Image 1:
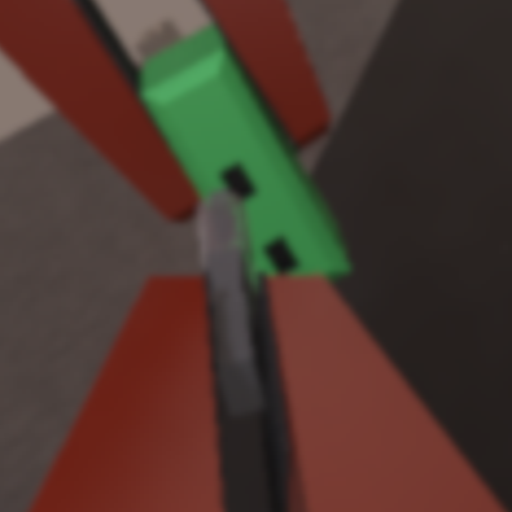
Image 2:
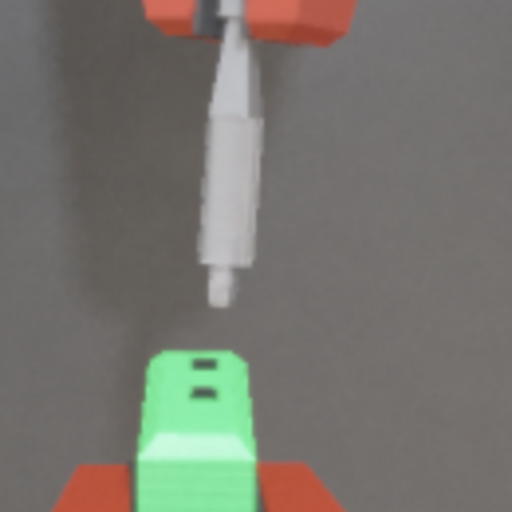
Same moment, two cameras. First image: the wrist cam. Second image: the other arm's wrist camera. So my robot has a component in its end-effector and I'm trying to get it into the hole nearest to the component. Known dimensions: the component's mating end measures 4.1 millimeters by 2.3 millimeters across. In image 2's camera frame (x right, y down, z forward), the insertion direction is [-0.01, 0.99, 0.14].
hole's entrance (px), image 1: (238, 183)
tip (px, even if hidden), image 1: (222, 201)
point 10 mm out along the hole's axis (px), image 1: (241, 205)
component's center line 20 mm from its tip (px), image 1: (229, 274)
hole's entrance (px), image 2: (204, 393)
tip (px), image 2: (222, 305)
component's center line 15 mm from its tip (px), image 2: (232, 171)
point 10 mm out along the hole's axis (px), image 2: (206, 309)
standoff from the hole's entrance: 11.0 mm
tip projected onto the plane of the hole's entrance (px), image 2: (219, 399)
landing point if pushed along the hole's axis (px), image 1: (219, 177)
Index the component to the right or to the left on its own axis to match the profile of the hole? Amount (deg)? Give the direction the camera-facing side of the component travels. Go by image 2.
Hard to tell from this view: somewhere between 4° left and 30° right. A closer look or another angle would help.
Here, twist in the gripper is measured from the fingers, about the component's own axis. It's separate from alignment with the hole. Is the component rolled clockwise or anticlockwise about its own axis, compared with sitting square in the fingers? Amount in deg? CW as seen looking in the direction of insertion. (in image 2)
Unclear from this view: somewhere between 10° clockwise and 24° anticlockwise. I'd look again from closer, or from another side.
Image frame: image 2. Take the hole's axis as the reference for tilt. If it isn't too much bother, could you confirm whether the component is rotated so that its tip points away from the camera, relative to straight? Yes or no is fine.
No
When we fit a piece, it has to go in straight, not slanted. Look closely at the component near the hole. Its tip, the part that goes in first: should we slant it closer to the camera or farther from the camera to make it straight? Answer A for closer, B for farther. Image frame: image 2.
B
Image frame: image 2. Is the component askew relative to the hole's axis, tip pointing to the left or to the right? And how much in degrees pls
3° left
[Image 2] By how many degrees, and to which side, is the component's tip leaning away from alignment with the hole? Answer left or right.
3 degrees, left
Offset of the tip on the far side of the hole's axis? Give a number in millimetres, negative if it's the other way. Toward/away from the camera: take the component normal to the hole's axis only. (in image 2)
-1.9
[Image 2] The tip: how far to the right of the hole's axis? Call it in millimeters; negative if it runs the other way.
1.7
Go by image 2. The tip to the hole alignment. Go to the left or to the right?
left
